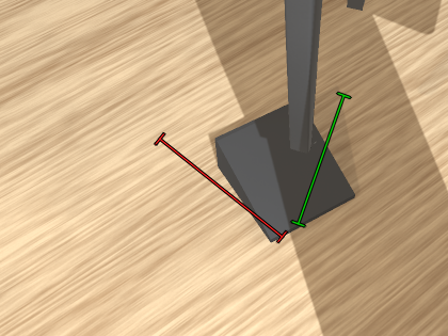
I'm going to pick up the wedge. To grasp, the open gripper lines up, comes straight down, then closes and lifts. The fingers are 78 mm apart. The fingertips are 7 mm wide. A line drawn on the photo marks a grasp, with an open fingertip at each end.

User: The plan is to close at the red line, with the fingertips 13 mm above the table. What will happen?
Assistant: The fingers miss it, and close on air.
